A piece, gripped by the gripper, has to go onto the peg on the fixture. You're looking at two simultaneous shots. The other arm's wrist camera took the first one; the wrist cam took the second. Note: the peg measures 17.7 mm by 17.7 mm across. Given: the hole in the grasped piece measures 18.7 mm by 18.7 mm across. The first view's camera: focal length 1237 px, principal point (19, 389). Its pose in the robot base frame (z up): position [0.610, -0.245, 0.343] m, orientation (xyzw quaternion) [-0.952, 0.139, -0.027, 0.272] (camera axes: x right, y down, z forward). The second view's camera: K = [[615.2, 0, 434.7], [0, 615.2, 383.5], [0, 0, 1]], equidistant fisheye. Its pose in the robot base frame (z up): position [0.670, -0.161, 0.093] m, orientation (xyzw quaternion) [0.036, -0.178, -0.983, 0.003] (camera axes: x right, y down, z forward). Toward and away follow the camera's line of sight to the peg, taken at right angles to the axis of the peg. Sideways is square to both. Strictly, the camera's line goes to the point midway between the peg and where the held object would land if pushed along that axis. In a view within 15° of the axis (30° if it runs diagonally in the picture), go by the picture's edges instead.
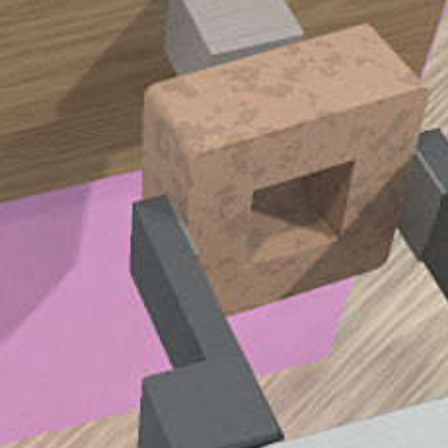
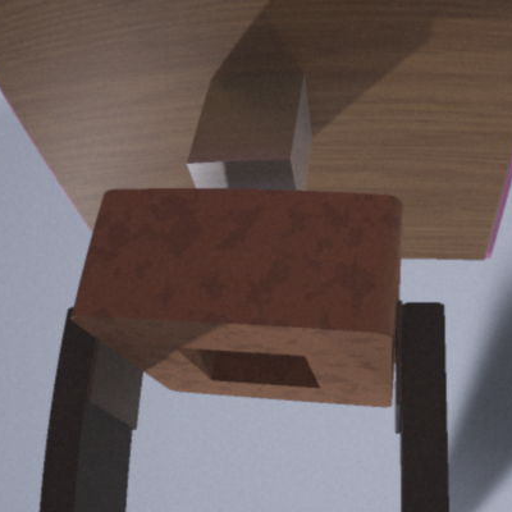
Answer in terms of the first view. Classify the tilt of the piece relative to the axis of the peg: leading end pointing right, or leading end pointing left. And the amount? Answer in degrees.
left, 6 degrees

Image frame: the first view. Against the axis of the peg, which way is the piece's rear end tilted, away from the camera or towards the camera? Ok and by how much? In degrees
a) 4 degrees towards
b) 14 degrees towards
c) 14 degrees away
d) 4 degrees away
a

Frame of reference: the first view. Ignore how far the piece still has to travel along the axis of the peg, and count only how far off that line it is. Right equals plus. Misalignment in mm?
-6 mm

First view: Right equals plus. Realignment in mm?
6 mm

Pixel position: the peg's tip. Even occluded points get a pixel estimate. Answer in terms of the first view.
(251, 80)

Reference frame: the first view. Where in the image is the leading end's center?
(249, 149)

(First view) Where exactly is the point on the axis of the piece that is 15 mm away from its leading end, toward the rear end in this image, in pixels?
(288, 202)

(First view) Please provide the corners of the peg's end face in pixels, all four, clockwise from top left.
(212, 55), (304, 33), (288, 104), (202, 125)

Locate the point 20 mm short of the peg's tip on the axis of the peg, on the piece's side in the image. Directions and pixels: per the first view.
(294, 158)

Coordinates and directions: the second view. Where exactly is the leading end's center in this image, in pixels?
(269, 256)

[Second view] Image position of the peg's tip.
(247, 193)

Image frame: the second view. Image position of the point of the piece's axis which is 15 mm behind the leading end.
(255, 346)

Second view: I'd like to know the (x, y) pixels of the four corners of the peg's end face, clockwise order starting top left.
(186, 163), (290, 159), (302, 221), (211, 224)

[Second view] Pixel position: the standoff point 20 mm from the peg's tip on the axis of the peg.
(231, 293)

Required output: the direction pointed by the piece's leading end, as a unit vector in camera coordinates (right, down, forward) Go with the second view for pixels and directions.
[0.06, -0.97, 0.24]

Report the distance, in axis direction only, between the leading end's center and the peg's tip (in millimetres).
14 mm

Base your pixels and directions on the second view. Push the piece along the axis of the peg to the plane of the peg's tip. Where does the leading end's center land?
(279, 187)

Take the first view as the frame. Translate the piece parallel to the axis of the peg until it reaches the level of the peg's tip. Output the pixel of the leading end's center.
(220, 94)

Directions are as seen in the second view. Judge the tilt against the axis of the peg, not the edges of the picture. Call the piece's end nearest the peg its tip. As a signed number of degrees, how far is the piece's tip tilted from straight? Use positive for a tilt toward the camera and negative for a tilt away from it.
+7°
